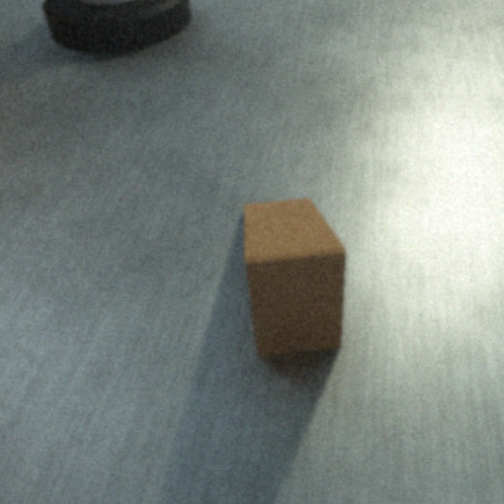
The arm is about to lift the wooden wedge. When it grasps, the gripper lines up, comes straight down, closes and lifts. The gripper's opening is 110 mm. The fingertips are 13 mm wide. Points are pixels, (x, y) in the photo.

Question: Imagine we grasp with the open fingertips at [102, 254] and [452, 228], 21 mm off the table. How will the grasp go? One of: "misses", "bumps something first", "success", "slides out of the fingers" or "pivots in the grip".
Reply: success
